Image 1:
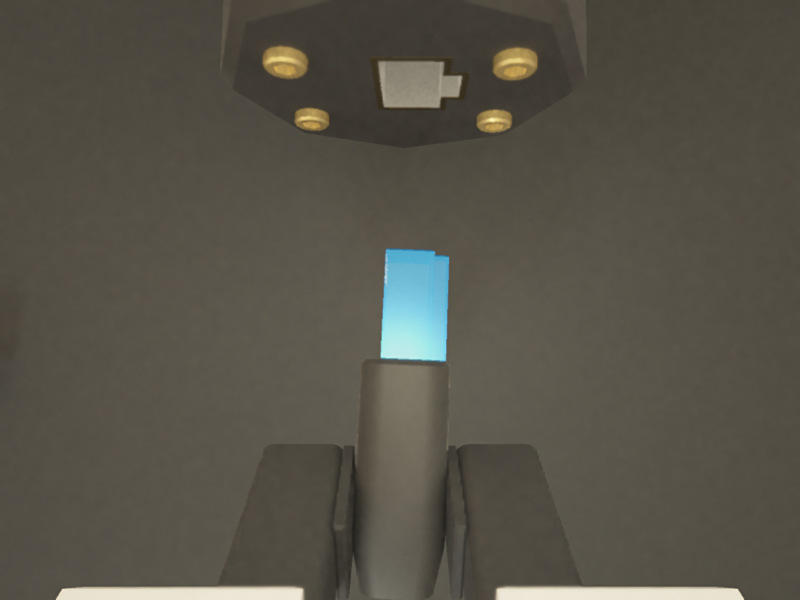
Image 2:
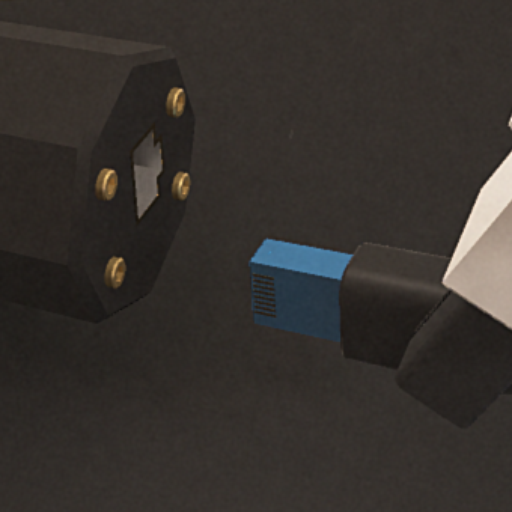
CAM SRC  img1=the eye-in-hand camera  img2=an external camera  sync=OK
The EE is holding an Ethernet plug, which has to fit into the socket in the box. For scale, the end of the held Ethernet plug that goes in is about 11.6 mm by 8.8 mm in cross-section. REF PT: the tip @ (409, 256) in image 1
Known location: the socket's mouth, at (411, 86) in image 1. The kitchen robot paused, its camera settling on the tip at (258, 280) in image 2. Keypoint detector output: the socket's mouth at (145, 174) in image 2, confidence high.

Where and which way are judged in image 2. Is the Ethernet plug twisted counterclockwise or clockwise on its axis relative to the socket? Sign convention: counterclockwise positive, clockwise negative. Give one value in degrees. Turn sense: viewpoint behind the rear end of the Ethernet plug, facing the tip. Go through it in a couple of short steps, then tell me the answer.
Across its tip, its midline runs from (256, 249) to (260, 311)
Matched to the socket, that would run from (256, 250) to (261, 310)
So it's rolled about 1° clockwise
Answer: -1
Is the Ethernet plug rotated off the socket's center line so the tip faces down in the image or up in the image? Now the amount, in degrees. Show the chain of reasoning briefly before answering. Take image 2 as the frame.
Tip at (258, 280)
20 mm back along its center line: (384, 306)
If it were straight, that would be at (385, 309)
The difference has a component of 2.9 px up in the image
At about 6.75 px/mm, that's 2.9 / 6.75 = 0.4 mm
Its rear end leans asin(0.4 / 20) = 1° that way, so its tip points down in the image
Answer: down, 1°
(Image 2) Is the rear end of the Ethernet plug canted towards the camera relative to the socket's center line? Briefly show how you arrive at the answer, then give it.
Tip at (258, 280)
20 mm back along its center line: (384, 306)
If it were straight, that would be at (385, 309)
The difference has a component of 1.3 px towards the camera
At about 1.42 px/mm, that's 1.3 / 1.42 = 0.9 mm
Its rear end leans asin(0.9 / 20) = 3° that way, so its tip points away from the camera
Answer: yes
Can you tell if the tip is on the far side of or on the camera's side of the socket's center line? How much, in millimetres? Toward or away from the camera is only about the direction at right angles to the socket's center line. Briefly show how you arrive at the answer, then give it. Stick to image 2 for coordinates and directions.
Image 2: tip at (258, 280), socket at (145, 174)
Image 1: tip at (409, 256), socket at (411, 86)
Let g be the gap along the axis, d the offset away from image 2's camera, and s the offset downward in image 2
s ≈ 12.4 mm
In image 2 it looks 20.4 mm out along the axis: 0.92 g + 0.39 d - 0.01 s = 20.4
In image 1 it looks 0.2 mm across the axis (right is positive): 0.8 d - 0.6 s = 0.2
Solving: g = 18.3 mm, d = 9.5 mm
Answer: far side, 9.5 mm
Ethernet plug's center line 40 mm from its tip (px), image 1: (397, 543)
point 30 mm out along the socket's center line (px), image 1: (406, 337)
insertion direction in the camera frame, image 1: [0.02, -1.00, 0.07]
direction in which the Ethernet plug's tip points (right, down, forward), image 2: [-0.88, -0.15, 0.46]
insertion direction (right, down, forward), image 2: [-0.89, -0.18, 0.42]
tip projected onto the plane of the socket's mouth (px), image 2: (151, 256)
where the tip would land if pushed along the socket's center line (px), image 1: (411, 133)
